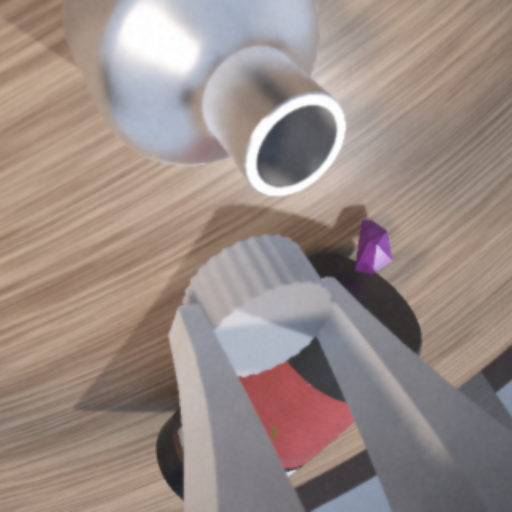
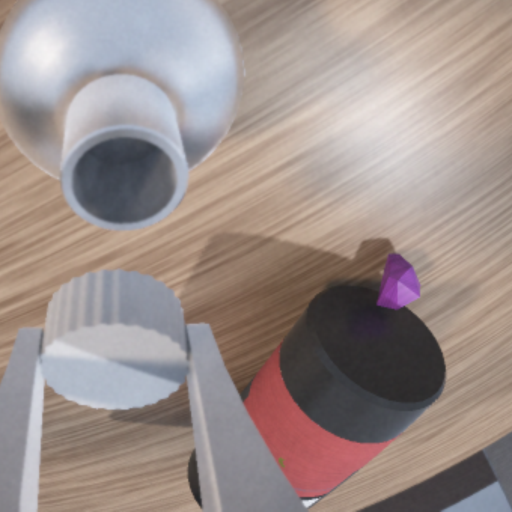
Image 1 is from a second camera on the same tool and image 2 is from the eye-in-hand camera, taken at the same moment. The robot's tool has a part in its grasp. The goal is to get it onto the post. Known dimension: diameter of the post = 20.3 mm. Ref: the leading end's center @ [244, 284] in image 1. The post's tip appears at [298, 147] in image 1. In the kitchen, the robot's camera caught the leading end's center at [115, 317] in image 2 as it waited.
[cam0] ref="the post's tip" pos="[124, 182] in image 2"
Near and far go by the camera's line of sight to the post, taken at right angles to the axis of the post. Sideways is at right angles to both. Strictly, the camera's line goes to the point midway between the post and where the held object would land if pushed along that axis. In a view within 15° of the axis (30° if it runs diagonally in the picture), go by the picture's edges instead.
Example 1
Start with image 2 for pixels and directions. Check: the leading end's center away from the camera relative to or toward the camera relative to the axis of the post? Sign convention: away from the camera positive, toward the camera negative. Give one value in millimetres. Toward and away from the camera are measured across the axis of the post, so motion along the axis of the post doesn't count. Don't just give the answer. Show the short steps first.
Image 2: leading end at [115, 317], post at [124, 182]
Image 1: leading end at [244, 284], post at [298, 147]
Let g be the gap along the axis, d the offset away from image 2's camera, and s the offset to the right in image 2
s ≈ -2.6 mm
In image 2 it looks 25.8 mm out along the axis: 0.57 g + 0.82 d + 0.02 s = 25.8
In image 1 it looks 24.7 mm across the axis (down is positive): 0.74 d - 0.67 s = 24.7
Solving: g = 0.7 mm, d = 31.0 mm
So: 31.0
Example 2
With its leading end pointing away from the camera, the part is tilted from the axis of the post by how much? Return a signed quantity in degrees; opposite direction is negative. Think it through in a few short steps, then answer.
If it were straight, the part would be seen about 49° from end-on
It's seen about 47° from end-on
Its back end leans 49 - 47 = 2° toward the camera, so its leading end points away from the camera
So: 2
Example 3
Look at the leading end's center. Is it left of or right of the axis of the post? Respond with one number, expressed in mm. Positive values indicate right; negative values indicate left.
-2.6
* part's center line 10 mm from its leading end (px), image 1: [263, 321]
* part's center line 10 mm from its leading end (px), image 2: [114, 357]
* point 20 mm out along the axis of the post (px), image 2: [130, 272]
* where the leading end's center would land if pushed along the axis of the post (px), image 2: [114, 314]
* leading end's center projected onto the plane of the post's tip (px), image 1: [243, 282]
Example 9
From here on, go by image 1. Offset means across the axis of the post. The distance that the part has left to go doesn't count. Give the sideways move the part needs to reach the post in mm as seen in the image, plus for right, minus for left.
+21.7 mm
